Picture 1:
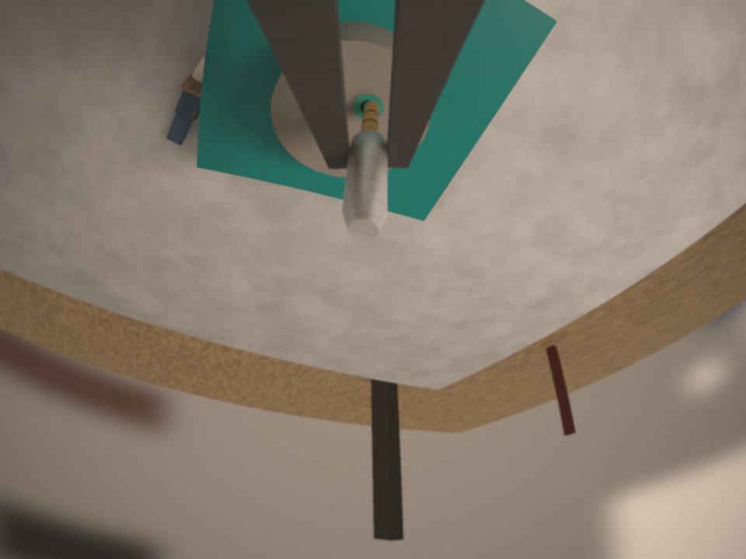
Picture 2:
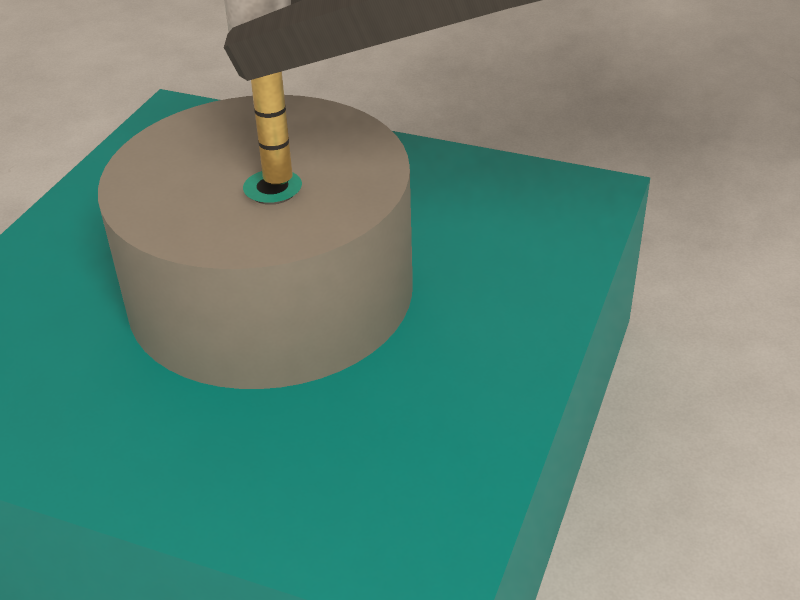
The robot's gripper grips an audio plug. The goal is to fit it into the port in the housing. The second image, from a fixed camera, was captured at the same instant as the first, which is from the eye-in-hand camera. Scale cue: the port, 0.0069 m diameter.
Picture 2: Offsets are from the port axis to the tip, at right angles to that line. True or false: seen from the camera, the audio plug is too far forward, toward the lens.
True
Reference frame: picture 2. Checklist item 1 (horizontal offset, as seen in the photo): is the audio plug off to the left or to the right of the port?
Right
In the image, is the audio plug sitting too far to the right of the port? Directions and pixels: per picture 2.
Yes
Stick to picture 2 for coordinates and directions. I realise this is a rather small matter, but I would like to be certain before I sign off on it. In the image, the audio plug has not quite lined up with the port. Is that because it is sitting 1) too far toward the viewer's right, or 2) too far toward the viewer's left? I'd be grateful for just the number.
1
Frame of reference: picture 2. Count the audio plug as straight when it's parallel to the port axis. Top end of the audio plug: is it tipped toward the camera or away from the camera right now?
away
